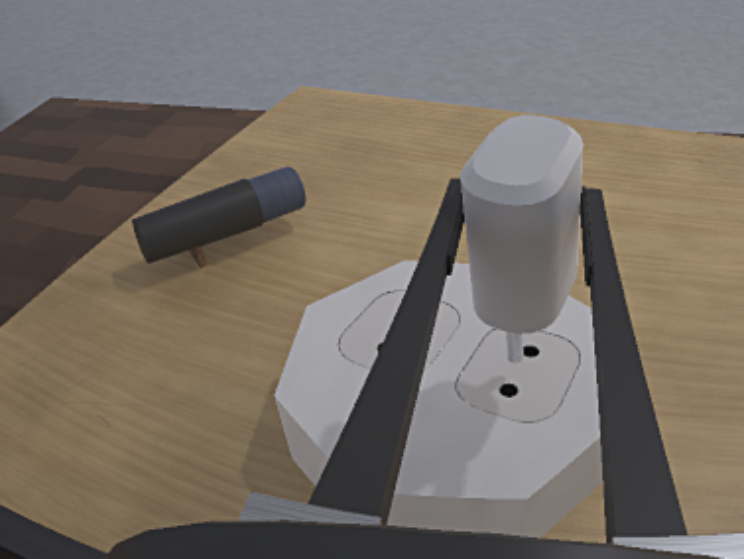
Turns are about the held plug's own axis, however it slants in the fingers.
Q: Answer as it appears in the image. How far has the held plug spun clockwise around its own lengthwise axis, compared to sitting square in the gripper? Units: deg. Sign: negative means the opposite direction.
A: 18

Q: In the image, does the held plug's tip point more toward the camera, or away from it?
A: Away
